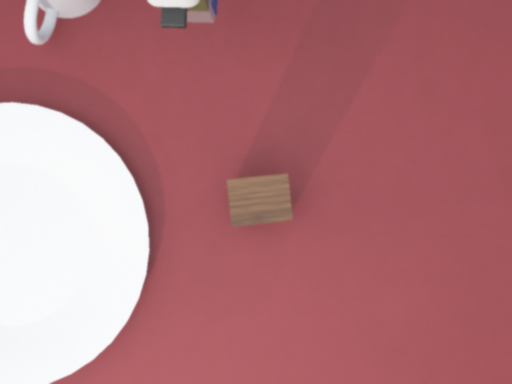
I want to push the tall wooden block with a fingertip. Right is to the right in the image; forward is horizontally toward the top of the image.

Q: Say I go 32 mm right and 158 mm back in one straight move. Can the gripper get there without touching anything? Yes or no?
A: No
